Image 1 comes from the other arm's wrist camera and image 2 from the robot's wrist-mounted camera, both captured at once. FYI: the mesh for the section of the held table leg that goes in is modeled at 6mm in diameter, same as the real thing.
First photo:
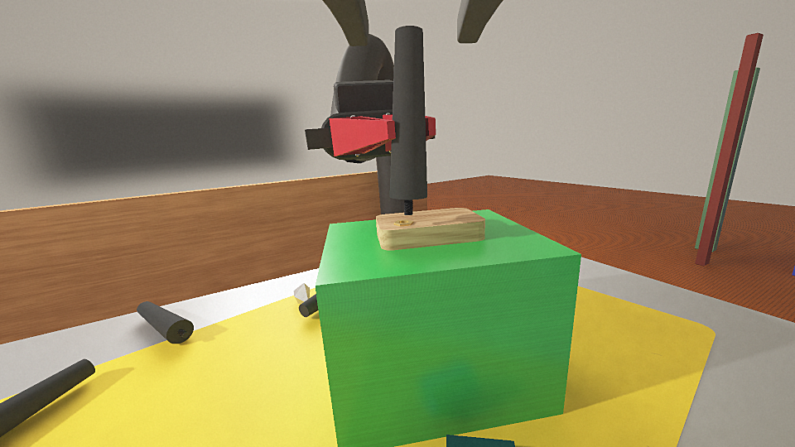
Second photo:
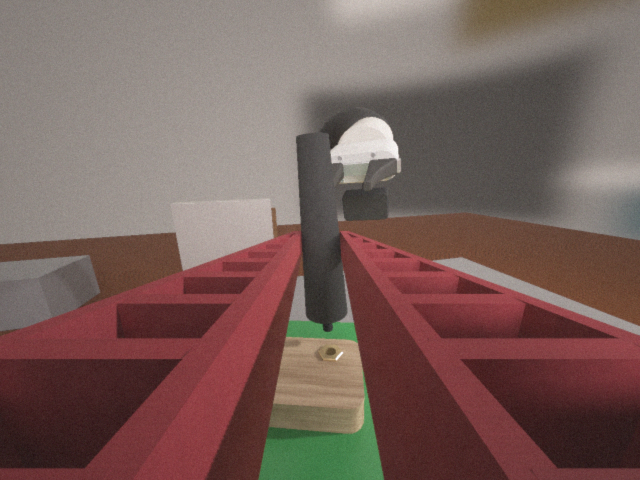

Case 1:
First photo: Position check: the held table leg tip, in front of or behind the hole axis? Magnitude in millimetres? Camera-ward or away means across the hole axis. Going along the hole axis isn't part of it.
in front, 9.1 mm
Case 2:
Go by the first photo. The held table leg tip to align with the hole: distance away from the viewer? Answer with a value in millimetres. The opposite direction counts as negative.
9.1
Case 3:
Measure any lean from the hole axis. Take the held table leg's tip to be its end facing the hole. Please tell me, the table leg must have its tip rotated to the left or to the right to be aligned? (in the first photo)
To the right.
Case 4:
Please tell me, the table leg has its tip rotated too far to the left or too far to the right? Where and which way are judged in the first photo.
Too far to the left.
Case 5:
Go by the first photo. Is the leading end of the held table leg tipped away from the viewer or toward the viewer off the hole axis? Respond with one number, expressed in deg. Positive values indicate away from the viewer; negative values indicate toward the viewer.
-1
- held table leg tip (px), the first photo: [408, 214]
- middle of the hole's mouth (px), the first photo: [403, 221]
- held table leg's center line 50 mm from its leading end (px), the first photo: [408, 133]
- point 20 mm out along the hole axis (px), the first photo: [402, 192]
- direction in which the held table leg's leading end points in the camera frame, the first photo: [0.01, 0.97, 0.25]
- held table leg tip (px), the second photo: [328, 329]
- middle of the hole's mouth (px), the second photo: [330, 351]
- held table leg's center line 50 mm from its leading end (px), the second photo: [321, 247]
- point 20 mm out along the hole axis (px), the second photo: [329, 319]
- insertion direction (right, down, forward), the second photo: [0.03, 0.97, 0.26]
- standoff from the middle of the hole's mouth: 7.2 mm
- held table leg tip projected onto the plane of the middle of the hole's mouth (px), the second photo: [328, 339]
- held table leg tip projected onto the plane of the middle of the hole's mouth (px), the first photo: [409, 225]
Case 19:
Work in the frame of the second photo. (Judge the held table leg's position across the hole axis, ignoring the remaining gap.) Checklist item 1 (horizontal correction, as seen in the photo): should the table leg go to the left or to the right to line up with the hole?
Right
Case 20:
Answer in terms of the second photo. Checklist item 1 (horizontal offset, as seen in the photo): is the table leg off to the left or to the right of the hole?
Left
